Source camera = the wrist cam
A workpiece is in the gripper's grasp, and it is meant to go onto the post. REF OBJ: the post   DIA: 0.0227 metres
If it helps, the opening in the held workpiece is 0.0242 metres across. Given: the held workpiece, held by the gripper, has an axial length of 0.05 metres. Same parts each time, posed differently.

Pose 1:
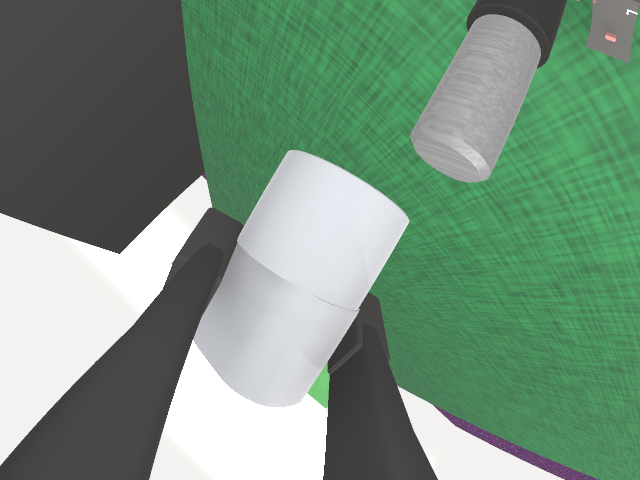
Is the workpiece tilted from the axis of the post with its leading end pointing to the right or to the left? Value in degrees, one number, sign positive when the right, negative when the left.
0

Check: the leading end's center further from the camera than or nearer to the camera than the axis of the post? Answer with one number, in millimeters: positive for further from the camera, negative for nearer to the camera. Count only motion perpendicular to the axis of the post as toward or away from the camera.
-3

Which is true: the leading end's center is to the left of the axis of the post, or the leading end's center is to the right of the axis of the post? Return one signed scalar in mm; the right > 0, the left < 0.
-18

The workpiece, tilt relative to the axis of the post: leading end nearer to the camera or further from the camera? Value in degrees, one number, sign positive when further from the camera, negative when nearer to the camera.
0

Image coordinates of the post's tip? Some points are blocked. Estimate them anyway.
(446, 161)

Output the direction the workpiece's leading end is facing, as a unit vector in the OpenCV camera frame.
[0.50, -0.86, -0.06]

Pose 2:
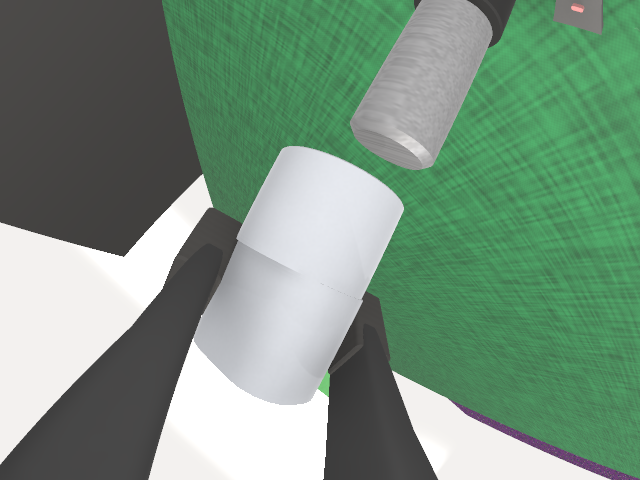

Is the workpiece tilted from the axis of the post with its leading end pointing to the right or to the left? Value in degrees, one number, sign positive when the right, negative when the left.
-2

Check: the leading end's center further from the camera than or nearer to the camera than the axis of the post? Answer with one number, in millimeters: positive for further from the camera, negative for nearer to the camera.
1

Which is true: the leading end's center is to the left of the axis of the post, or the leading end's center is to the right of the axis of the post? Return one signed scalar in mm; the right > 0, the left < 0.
-6

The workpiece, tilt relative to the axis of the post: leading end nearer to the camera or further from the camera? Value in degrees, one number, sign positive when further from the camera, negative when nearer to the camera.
7

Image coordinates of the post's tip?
(387, 150)

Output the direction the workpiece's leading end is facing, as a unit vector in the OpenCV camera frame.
[0.44, -0.90, 0.02]

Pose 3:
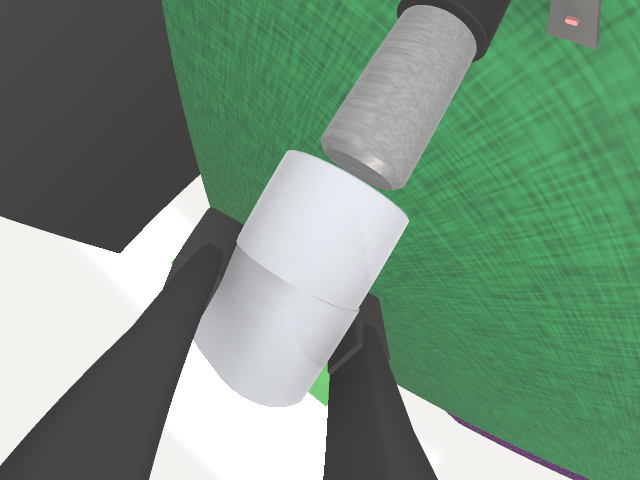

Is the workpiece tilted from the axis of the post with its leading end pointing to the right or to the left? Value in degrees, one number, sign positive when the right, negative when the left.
0

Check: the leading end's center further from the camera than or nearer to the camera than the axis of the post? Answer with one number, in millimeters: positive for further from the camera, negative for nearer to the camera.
0

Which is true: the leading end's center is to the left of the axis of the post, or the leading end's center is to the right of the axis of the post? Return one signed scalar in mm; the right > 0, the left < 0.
0

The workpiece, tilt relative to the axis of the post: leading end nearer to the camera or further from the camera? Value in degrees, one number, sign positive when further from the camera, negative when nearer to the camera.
0

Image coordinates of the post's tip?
(357, 170)

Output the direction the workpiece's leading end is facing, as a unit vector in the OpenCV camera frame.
[0.50, -0.86, -0.07]

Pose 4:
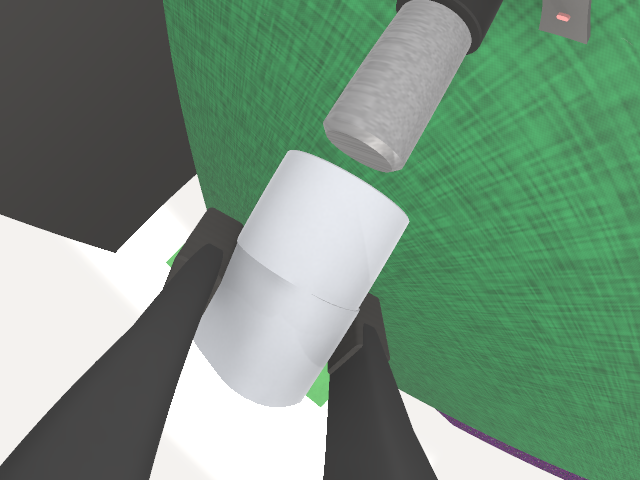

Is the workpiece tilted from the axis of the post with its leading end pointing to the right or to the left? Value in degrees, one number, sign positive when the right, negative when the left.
0

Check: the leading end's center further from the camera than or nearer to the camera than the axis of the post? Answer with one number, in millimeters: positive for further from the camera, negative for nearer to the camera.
-3

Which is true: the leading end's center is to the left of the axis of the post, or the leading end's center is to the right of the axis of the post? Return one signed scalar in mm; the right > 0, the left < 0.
2

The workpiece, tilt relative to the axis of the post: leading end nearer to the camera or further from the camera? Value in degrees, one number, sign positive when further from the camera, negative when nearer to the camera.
0

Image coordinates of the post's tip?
(358, 152)

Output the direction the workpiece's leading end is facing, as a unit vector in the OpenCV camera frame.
[0.50, -0.86, -0.06]

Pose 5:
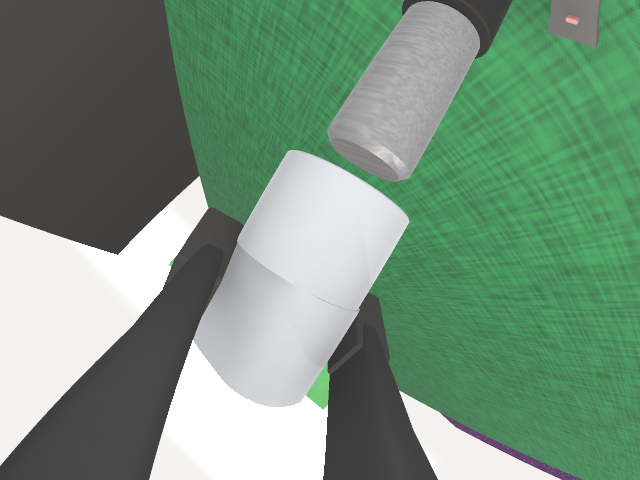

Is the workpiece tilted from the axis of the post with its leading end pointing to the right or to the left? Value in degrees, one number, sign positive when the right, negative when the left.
0

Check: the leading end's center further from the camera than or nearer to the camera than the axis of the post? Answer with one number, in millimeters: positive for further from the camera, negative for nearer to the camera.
0

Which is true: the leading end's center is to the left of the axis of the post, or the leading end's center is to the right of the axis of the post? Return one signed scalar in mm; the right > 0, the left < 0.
0

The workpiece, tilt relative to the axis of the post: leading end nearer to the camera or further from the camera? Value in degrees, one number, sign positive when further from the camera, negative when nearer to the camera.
0

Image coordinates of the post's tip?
(364, 160)

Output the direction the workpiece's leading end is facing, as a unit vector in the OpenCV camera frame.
[0.50, -0.86, -0.06]

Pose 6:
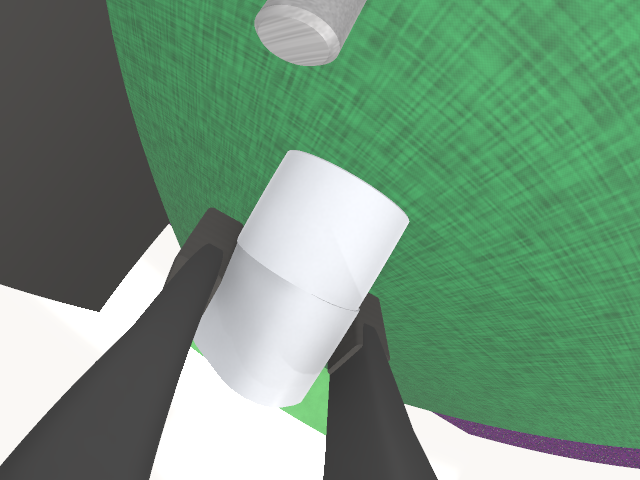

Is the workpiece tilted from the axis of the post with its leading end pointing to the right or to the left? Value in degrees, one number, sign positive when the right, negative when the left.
8

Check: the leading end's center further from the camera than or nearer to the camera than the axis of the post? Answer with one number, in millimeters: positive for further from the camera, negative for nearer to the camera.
5

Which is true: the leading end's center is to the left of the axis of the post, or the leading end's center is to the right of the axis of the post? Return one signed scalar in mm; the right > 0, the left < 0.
26

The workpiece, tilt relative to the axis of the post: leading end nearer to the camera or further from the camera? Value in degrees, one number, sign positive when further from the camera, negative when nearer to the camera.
-8

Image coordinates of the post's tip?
(292, 42)

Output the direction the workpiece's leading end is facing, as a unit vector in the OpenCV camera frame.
[0.50, -0.86, -0.06]

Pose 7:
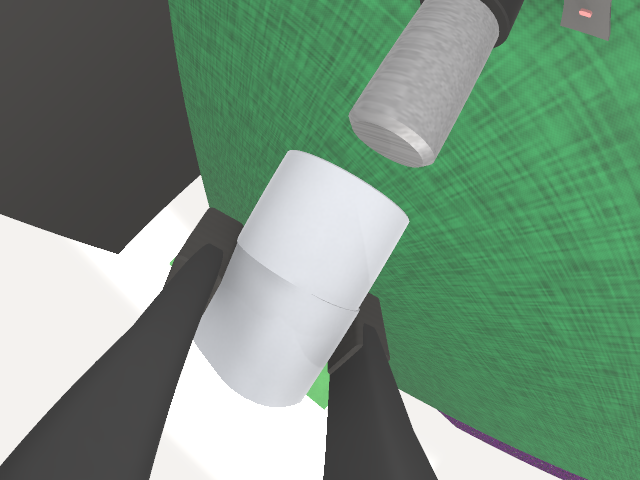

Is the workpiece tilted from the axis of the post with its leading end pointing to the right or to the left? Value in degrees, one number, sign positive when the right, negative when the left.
0

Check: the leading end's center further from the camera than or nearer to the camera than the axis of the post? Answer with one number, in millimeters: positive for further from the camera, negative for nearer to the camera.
3

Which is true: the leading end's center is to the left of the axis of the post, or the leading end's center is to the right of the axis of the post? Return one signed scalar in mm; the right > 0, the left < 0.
-3

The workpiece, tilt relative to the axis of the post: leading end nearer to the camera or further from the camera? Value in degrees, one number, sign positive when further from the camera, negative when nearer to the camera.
0

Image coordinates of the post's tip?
(386, 145)

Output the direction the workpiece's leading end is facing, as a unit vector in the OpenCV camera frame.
[0.50, -0.86, -0.06]

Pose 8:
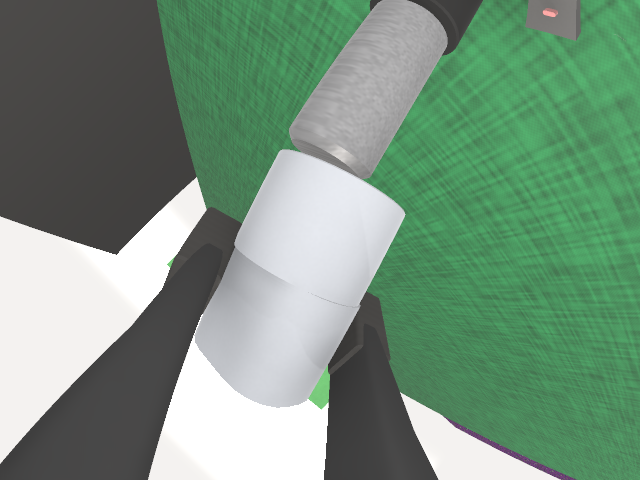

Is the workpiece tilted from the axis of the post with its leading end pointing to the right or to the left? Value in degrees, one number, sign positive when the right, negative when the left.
-3

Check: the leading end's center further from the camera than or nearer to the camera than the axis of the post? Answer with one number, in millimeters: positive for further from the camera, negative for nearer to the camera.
-2

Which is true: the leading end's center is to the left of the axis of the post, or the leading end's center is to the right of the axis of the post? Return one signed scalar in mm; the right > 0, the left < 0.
6

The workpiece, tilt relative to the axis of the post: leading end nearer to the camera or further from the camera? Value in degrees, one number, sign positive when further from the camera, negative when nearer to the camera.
0

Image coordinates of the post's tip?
(325, 160)

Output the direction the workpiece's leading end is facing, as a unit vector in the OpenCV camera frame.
[0.46, -0.89, -0.08]
